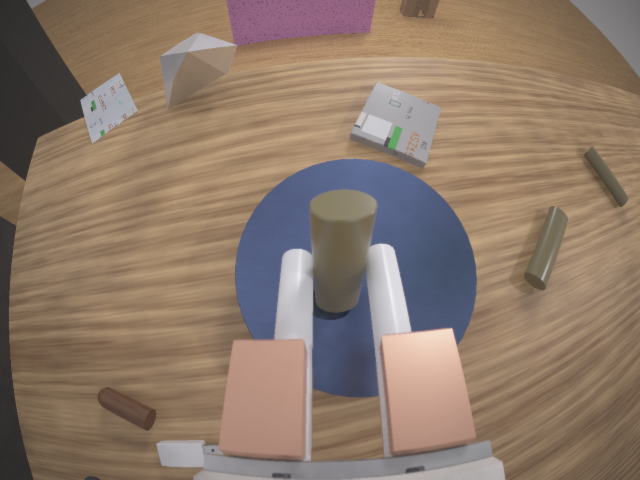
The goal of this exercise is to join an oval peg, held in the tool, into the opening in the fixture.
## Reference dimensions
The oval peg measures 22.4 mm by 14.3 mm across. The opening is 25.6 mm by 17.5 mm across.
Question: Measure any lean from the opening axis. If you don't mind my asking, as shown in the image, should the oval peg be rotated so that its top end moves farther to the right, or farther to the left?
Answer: Its top end should move 3° farther to the right.

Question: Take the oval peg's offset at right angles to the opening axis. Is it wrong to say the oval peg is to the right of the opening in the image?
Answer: No

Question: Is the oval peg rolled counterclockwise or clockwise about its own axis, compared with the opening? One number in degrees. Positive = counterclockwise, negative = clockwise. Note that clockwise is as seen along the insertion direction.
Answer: +10

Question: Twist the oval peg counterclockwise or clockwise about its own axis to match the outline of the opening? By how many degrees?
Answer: clockwise, 10 deg

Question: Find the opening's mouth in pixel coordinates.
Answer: [328, 304]

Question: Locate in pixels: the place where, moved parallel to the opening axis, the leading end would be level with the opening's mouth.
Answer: [335, 301]

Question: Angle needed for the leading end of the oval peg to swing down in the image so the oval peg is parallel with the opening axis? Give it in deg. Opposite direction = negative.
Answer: -16

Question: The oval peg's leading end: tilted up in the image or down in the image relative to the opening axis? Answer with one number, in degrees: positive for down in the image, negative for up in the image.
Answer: +16

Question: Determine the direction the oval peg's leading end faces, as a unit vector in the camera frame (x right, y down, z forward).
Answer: [0.02, 0.58, 0.81]

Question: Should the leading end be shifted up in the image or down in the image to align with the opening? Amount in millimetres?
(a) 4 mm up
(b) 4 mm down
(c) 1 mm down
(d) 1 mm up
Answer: c
